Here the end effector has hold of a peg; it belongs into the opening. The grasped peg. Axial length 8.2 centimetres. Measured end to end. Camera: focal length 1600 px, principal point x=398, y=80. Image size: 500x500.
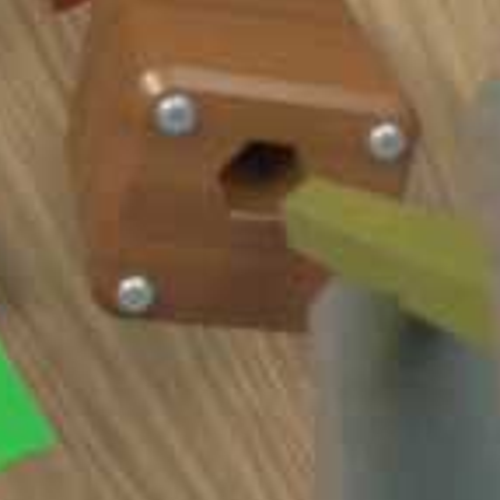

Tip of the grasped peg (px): x=319, y=217
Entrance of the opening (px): x=263, y=180
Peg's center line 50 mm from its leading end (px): x=435, y=264
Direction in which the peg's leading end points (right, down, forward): [-0.27, -0.01, 0.96]
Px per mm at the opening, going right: 7.7
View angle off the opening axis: 30°
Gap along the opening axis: 0.0078 m
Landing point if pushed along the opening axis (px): x=306, y=188
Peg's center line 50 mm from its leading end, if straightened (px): x=427, y=456
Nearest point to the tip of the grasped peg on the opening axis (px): x=275, y=209

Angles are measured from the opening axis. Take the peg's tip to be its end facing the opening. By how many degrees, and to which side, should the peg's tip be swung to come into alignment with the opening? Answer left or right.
9 degrees, right

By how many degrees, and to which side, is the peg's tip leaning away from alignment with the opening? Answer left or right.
9 degrees, left

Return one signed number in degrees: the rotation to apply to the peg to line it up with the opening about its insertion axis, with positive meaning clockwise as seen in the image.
-8

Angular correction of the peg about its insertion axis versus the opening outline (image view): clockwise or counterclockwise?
counterclockwise

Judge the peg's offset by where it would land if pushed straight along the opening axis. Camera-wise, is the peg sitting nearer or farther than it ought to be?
farther

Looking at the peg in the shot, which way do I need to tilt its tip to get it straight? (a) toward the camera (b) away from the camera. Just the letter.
a

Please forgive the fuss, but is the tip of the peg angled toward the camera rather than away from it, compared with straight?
No

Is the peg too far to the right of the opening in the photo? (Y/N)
Y

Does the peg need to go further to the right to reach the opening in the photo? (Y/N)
N
